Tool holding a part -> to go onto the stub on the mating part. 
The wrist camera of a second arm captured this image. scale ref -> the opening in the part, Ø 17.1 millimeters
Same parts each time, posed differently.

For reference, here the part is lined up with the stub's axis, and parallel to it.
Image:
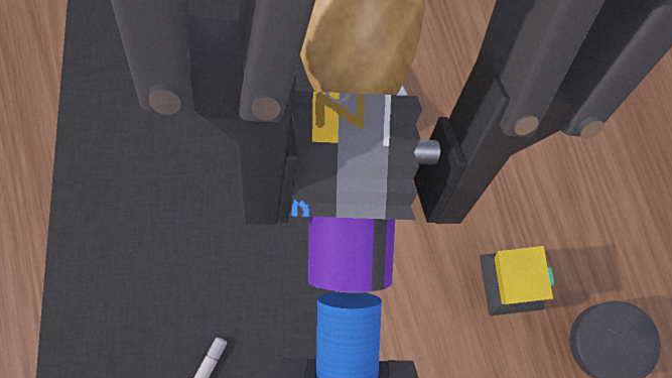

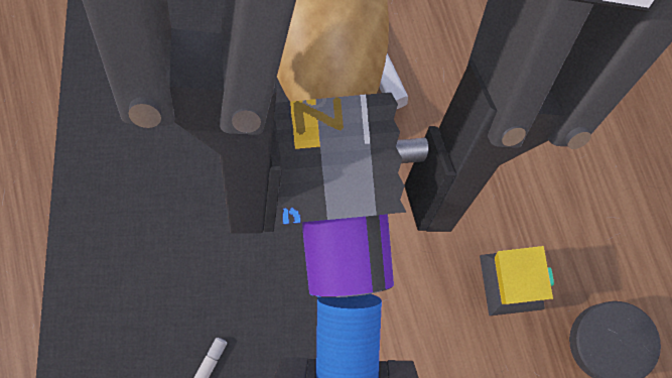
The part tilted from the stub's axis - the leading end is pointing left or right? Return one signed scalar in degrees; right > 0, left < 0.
7
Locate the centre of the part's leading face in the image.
[351, 289]
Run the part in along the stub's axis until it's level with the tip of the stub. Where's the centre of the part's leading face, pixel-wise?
[351, 301]
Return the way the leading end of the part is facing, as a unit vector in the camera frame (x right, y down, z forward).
[0.09, 0.99, 0.11]

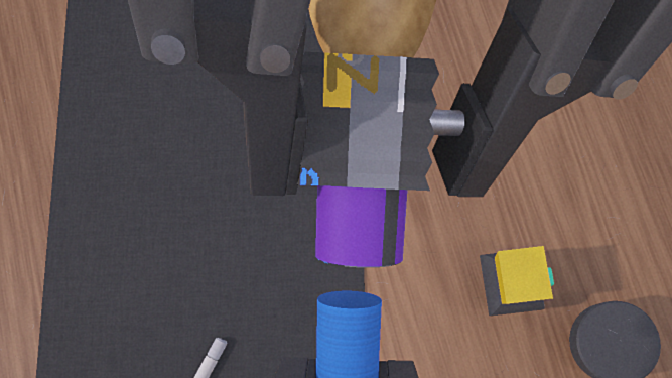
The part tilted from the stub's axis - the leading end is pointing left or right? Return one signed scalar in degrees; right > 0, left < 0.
-1
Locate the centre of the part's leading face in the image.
[359, 258]
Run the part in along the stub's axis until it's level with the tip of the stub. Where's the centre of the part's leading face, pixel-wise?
[357, 303]
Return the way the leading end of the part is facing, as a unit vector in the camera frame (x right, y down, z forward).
[-0.05, 0.97, 0.23]

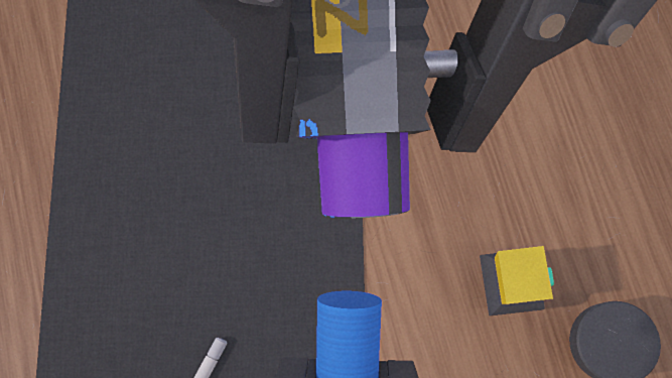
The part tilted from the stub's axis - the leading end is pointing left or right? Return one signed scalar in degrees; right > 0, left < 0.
5
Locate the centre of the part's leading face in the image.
[366, 211]
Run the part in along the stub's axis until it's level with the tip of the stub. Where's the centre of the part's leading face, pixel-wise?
[362, 301]
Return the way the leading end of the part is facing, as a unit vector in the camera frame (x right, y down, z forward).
[0.05, 0.97, 0.24]

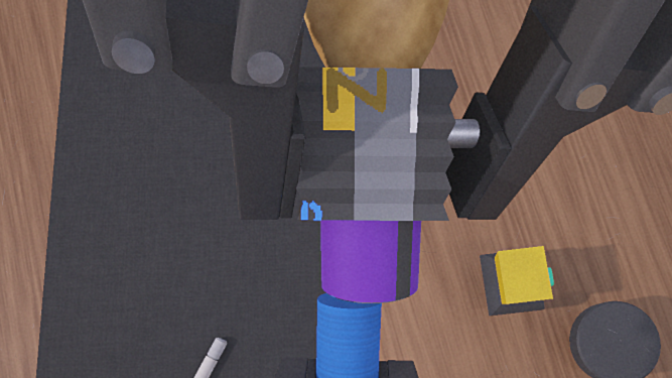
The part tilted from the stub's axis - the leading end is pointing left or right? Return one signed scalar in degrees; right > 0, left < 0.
1
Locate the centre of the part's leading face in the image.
[369, 285]
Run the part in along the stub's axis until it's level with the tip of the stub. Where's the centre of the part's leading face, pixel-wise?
[368, 319]
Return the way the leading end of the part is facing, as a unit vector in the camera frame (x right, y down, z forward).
[-0.01, 0.95, 0.32]

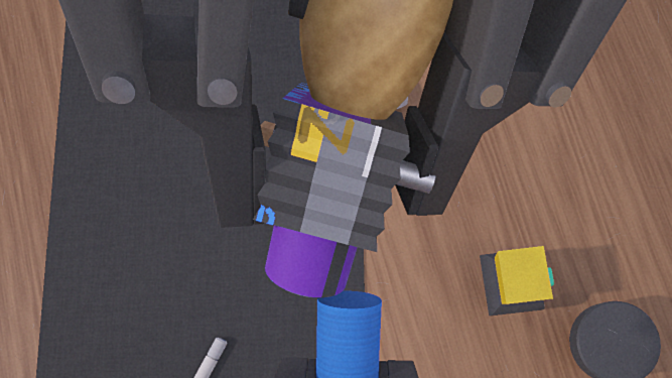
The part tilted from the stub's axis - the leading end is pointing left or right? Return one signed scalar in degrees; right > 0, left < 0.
-13
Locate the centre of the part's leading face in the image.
[306, 275]
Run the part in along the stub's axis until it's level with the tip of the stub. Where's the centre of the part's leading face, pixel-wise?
[305, 294]
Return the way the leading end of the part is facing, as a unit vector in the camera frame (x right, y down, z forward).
[-0.27, 0.85, 0.45]

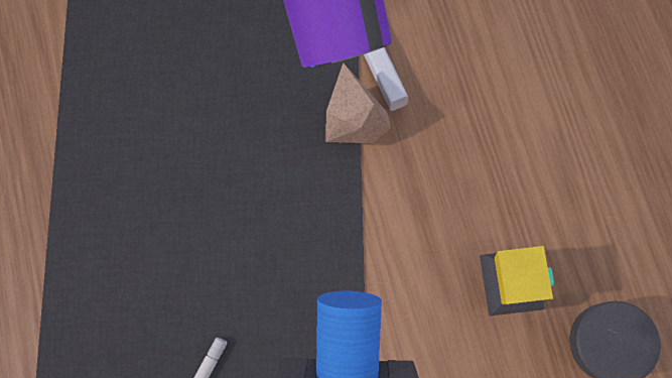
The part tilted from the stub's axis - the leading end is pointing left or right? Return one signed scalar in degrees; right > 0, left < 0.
16
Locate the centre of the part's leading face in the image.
[346, 54]
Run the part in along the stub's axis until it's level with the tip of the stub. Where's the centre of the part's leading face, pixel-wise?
[340, 299]
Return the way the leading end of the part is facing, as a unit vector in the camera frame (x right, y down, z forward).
[0.24, 0.85, 0.48]

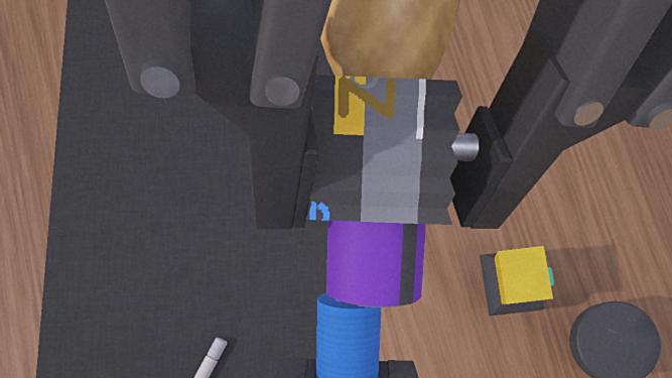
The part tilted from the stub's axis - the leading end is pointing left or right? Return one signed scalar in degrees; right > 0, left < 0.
0
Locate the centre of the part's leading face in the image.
[373, 294]
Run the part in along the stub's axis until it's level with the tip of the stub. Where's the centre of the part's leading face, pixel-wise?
[372, 317]
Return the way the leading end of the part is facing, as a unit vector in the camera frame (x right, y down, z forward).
[-0.04, 0.97, 0.22]
